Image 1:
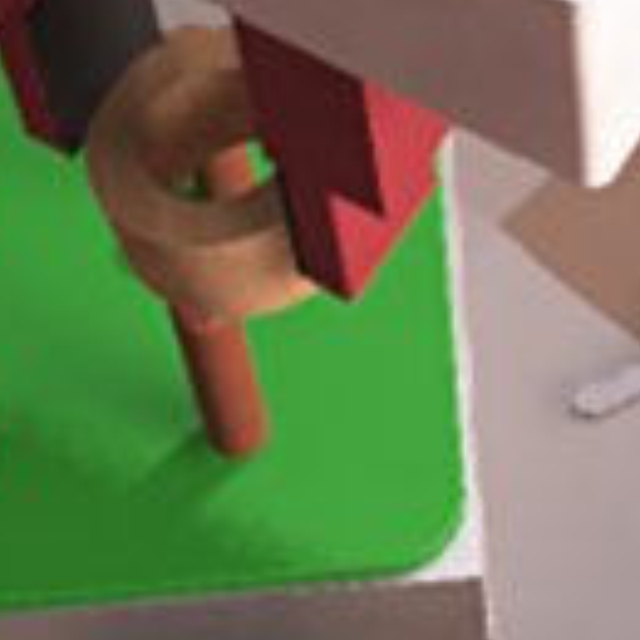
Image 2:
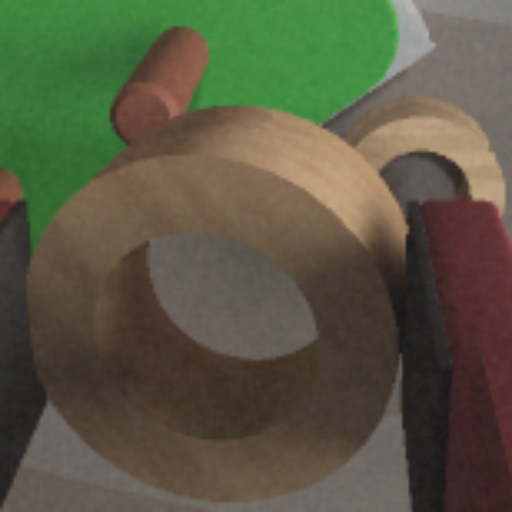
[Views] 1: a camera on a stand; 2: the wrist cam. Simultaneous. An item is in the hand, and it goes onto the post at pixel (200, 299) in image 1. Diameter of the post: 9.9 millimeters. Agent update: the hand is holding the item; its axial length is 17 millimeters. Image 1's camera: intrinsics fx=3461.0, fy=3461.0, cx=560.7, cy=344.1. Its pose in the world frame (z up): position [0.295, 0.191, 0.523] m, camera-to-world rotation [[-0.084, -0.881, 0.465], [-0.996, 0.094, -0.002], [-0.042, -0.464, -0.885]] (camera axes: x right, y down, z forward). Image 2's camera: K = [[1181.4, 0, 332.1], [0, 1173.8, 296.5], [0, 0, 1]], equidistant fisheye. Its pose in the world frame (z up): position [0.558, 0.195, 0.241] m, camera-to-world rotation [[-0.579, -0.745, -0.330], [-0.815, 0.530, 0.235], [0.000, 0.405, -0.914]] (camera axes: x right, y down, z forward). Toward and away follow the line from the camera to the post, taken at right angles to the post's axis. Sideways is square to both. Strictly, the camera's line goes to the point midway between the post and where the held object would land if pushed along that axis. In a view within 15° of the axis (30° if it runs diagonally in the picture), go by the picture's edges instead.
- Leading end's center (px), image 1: [248, 207]
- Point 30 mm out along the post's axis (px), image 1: [170, 195]
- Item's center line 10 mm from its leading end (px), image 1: [229, 164]
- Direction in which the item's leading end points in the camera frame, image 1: [0.17, 0.52, 0.83]
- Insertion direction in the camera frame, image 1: [0.04, 0.46, 0.89]
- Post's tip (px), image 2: [143, 118]
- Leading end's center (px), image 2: [245, 268]
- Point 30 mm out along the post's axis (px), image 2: [103, 186]
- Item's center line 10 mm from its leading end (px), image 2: [222, 308]
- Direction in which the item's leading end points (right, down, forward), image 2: [0.15, -0.40, 0.90]
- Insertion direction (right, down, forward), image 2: [0.00, -0.40, 0.91]
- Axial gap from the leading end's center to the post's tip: 46.6 mm
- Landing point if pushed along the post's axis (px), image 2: [268, 140]
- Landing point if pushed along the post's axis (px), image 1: [288, 370]
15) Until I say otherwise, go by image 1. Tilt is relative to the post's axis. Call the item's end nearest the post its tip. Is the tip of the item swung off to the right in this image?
Yes.
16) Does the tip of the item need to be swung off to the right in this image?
No.
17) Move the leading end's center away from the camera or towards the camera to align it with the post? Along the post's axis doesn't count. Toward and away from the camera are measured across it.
Away
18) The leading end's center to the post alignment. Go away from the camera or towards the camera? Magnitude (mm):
14.9 mm away
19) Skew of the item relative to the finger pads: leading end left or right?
Right
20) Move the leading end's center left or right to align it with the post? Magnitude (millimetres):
9.6 mm left
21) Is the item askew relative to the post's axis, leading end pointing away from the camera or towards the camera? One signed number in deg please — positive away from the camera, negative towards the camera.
-6
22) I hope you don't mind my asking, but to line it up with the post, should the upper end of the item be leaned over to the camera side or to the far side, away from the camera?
Camera side
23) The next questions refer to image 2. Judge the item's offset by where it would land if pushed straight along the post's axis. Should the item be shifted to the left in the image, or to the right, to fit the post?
It should be shifted to the left.
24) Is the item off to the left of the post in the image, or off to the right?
It's off to the right.
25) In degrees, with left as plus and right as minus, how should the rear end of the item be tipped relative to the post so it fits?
-8°
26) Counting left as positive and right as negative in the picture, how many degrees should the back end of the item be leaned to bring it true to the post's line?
-8°
